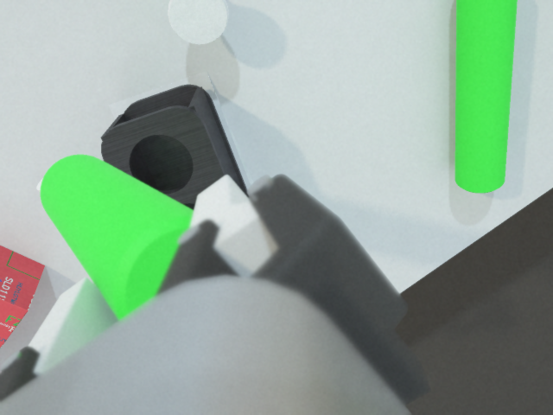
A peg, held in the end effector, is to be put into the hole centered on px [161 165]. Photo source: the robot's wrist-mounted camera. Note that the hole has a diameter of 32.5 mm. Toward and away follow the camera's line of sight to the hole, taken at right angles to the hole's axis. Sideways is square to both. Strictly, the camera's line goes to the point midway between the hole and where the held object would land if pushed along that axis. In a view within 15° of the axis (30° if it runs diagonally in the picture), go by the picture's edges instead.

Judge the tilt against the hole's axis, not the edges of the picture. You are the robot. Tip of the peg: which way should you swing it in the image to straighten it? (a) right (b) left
a
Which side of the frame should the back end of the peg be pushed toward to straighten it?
Left
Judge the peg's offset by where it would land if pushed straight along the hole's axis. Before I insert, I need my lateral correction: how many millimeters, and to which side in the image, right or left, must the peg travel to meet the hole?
25.0 mm, right
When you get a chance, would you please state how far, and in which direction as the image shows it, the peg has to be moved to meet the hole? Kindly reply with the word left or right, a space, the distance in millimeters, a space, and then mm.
right 25.0 mm
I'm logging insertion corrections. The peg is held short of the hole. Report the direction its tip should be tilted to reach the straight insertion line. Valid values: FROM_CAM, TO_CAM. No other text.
TO_CAM
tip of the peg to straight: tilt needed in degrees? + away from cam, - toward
-25°
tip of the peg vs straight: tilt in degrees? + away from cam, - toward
+25°
